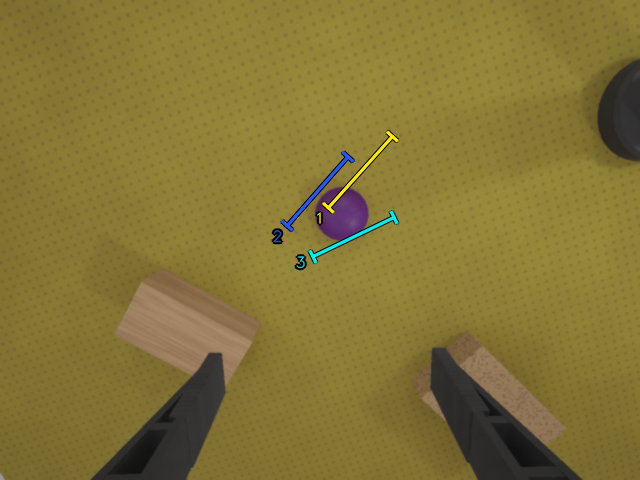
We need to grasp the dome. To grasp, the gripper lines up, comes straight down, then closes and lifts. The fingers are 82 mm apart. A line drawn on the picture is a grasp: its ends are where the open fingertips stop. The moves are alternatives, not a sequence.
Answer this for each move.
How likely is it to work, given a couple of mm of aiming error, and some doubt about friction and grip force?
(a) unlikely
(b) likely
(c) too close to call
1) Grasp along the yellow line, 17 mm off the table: a
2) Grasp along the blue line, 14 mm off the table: a
